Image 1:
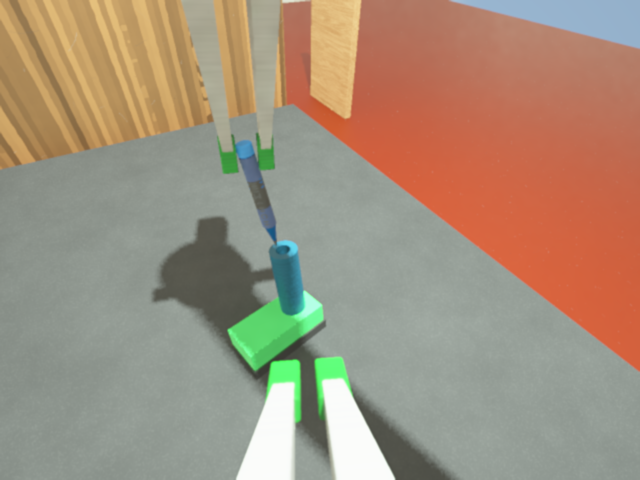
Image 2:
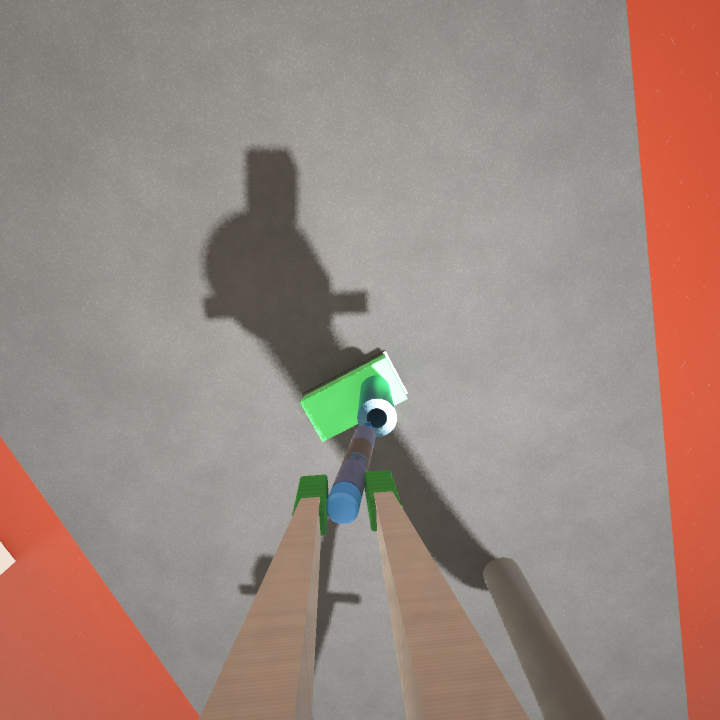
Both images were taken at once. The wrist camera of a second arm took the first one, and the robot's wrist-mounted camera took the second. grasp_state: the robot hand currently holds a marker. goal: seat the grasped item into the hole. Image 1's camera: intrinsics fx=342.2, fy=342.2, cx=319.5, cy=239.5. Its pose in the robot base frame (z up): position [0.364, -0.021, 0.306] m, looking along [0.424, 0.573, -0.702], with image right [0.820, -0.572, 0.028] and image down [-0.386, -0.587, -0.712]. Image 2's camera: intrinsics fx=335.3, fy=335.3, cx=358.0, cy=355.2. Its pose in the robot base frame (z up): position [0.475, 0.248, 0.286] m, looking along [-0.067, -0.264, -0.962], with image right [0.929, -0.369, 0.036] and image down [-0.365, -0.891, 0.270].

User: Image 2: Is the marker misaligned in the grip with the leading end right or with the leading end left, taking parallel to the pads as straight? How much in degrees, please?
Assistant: right, 11°

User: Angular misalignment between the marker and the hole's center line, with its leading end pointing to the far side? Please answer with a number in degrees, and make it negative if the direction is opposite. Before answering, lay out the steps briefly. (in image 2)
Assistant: Leading end at [369, 421]
50 mm back along its center line: [357, 458]
If it were straight, that would be at [368, 459]
The difference has a component of 0.8 px to the near side
At about 2.12 px/mm, that's 0.8 / 2.12 = 0.4 mm
Its tail end leans asin(0.4 / 50) = 0° that way
=> 0

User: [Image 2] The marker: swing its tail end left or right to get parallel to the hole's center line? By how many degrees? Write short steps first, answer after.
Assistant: Leading end at [369, 421]
50 mm back along its center line: [357, 458]
If it were straight, that would be at [368, 459]
The difference has a component of 11.3 px left
At about 2.23 px/mm, that's 11.3 / 2.23 = 5.1 mm
Its tail end leans asin(5.1 / 50) = 6° that way, so its leading end points right
=> right, 6°

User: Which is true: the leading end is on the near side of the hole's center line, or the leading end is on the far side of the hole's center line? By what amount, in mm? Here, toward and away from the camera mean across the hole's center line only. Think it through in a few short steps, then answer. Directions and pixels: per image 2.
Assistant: Image 2: leading end at [369, 421], hole at [376, 418]
Image 1: leading end at [276, 244], hole at [283, 249]
Let g be the gap along the axis, d the offset away from image 2's camera, and s the offset to the right in image 2
s ≈ -4.7 mm
In image 2 it looks 2.0 mm out along the axis: 0.32 g + 0.95 d + 0.03 s = 2.0
In image 1 it looks 4.8 mm out along the axis: 0.78 g - 0.63 d + 0.04 s = 4.8
Solving: g = 6.5 mm, d = 0.1 mm
=> far side, 0.1 mm

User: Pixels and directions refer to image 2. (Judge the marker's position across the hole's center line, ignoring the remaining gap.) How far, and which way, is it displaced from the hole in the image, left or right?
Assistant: 4.7 mm left

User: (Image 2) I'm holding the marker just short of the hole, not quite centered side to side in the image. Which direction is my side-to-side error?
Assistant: Leftward.
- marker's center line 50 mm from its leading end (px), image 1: [259, 193]
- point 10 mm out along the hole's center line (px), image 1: [281, 240]
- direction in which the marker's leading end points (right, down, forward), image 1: [0.17, 0.76, 0.62]
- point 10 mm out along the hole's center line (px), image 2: [377, 423]
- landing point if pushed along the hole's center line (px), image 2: [369, 418]
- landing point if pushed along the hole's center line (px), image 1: [277, 250]
